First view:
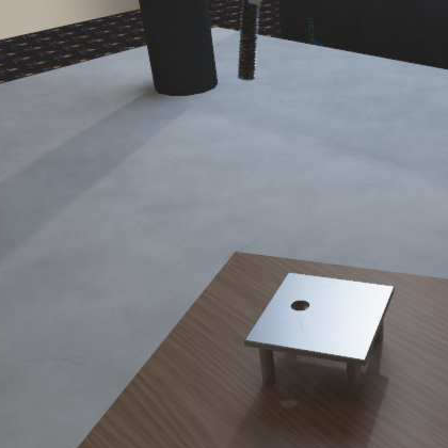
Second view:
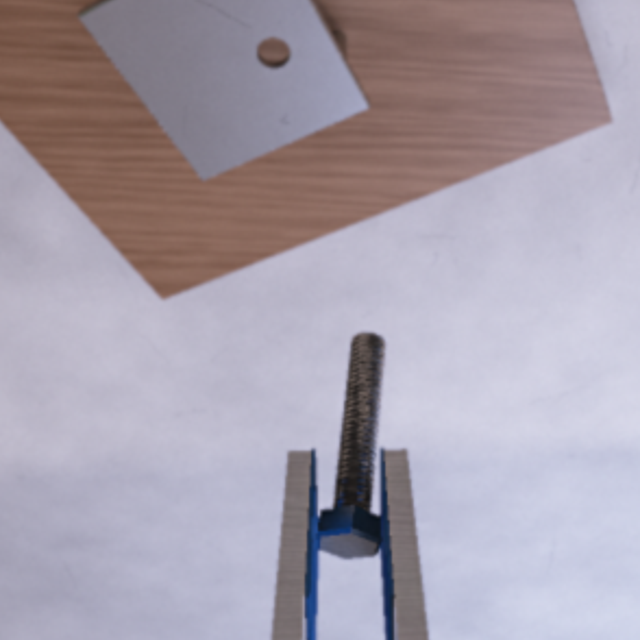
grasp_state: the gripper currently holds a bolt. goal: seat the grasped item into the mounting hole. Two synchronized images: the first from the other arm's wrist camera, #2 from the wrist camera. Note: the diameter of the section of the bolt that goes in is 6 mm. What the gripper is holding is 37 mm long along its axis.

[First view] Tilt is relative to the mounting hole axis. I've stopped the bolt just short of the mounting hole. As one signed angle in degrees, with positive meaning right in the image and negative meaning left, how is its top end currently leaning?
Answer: 9°

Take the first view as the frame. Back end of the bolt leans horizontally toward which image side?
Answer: Right

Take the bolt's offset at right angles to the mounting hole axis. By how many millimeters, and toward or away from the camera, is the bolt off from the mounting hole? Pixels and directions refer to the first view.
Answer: 13 mm away from the camera.

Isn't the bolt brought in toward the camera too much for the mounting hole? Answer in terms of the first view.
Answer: No
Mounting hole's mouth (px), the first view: (300, 305)
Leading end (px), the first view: (245, 78)
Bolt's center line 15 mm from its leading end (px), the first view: (248, 30)
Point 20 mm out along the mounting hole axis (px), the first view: (297, 260)
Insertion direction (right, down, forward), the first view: [0.03, 0.83, 0.55]
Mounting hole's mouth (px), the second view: (273, 53)
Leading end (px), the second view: (368, 341)
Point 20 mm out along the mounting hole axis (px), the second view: (270, 111)
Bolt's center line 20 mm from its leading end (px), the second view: (358, 447)
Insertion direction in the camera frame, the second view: [-0.01, -0.81, 0.58]
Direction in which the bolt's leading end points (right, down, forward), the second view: [0.10, -0.88, 0.47]
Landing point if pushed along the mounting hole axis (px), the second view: (359, 49)
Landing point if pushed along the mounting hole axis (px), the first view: (266, 289)
